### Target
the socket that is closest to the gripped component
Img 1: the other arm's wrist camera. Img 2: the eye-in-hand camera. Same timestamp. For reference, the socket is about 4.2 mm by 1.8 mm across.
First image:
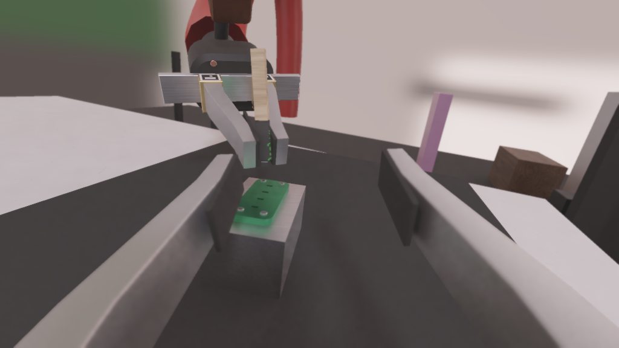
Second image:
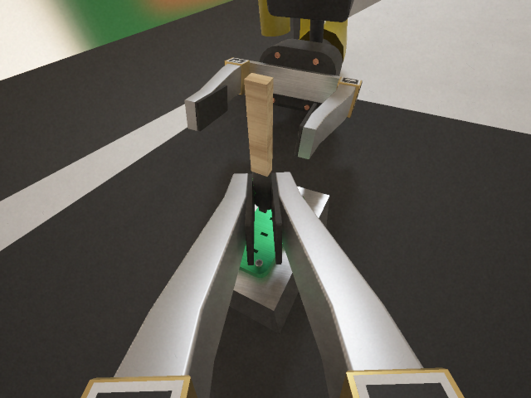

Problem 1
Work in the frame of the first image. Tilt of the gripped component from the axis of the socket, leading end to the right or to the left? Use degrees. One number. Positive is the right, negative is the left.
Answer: +6

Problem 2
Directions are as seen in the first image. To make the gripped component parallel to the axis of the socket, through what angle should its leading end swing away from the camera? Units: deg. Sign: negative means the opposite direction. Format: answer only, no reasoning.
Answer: +2

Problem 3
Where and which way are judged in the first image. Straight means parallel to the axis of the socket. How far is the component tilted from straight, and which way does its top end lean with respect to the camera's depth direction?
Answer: 2 degrees, top end away from the camera

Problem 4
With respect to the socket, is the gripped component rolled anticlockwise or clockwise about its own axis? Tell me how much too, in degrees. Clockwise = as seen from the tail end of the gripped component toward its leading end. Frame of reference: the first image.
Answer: Can't tell exactly from this view: somewhere between 24° clockwise and 14° anticlockwise. A closer look or another angle would help.

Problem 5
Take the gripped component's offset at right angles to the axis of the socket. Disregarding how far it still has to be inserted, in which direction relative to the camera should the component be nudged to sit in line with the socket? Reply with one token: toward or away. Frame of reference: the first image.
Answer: away

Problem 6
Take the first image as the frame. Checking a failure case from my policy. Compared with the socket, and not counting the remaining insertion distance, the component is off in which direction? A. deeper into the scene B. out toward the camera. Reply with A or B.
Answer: B

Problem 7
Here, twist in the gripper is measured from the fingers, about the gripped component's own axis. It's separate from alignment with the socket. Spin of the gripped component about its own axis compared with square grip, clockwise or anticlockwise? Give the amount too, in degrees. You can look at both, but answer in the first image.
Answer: Hard to tell from this view: probably between 38° clockwise and 0°. A closer look or another angle would help.
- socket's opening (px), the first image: x=265, y=192
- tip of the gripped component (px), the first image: x=265, y=166
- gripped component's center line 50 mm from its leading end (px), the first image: x=260, y=82
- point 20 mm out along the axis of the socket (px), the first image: x=267, y=163
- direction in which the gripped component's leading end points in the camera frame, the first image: [0.01, 0.95, 0.31]
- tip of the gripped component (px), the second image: x=263, y=211
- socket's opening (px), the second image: x=264, y=234
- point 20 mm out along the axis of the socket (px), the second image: x=259, y=211
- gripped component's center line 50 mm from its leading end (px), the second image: x=260, y=127
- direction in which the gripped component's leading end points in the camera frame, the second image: [0.02, 0.64, 0.77]
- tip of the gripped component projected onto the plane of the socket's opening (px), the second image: x=266, y=231
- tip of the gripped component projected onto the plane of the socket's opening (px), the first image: x=263, y=193

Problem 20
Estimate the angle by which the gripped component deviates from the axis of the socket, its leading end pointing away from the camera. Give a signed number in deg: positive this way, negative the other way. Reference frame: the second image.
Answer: +5

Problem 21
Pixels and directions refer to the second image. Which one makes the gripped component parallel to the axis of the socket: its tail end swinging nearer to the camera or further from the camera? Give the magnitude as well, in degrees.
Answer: further, 5°

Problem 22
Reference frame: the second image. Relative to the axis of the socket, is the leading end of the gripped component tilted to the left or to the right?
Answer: left

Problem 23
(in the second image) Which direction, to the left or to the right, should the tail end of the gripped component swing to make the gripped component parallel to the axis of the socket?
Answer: left

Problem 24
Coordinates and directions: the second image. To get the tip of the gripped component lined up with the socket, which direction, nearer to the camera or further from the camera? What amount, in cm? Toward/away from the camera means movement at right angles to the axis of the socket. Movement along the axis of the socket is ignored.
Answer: nearer, 0.1 cm

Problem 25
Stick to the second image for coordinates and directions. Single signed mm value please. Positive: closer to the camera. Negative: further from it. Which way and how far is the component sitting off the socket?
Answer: -1
